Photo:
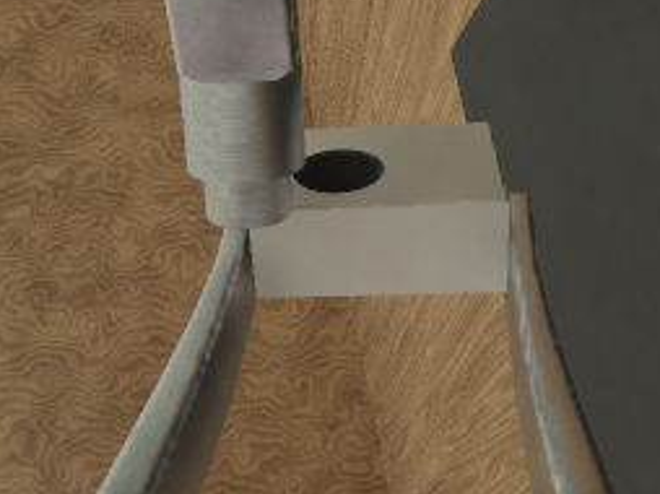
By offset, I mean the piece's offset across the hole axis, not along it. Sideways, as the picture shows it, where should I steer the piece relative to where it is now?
Further right

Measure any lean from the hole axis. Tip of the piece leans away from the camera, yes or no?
No

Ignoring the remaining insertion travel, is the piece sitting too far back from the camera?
No.

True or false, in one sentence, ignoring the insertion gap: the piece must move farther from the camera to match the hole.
True, it must move farther from the camera.

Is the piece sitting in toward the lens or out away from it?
in
